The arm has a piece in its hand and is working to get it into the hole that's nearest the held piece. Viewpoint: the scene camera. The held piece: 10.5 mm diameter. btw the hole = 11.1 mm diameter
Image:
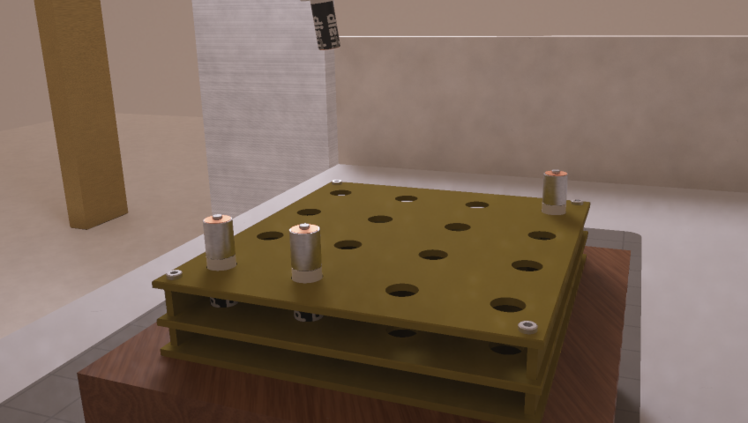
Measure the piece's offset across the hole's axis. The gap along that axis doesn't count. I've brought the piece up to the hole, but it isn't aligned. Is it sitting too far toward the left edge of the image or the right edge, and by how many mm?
The left edge, 3 mm
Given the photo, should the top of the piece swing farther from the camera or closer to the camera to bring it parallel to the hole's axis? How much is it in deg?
farther, 2°
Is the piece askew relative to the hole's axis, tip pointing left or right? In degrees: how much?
right, 8°
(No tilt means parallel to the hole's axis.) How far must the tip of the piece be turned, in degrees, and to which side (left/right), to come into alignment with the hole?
8 degrees, left
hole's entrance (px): [340, 192]
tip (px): [329, 48]
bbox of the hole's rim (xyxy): [329, 189, 351, 195]
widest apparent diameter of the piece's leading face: 21 px
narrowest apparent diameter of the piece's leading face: 2 px
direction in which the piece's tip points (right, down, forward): [0.15, 0.93, 0.34]
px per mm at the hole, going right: 2.0
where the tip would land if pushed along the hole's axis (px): [335, 194]
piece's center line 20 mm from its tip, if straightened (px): [327, 3]
